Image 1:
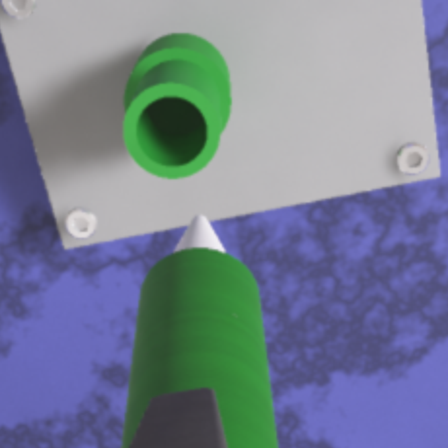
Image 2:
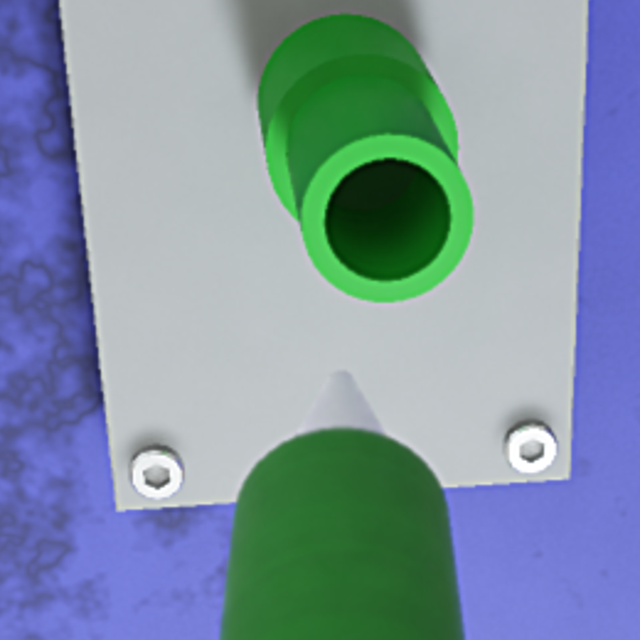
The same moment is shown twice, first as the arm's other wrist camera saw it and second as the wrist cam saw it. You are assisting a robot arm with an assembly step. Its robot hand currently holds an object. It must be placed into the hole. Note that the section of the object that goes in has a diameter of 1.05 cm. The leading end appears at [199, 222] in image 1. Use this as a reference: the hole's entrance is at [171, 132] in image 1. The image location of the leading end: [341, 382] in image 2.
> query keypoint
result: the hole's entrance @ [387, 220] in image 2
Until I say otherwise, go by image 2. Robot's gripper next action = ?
Swing the object's back end 4.9° right, pivoting on its leading end. Shift the object 7.4 mm right and 1.9 mm towards the camera. Then guide it straight in.
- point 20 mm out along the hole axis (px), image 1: [165, 166]
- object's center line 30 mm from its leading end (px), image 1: [199, 338]
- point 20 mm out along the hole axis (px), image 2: [417, 301]
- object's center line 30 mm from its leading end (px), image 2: [342, 590]
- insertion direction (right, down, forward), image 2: [-0.12, -0.47, 0.87]
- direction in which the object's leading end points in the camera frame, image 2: [-0.03, -0.48, 0.88]
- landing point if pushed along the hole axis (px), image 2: [314, 263]
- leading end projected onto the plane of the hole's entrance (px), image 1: [202, 167]

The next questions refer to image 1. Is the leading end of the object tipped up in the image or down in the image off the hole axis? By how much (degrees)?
up, 4.9°

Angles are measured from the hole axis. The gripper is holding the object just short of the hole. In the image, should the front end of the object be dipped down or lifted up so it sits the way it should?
down
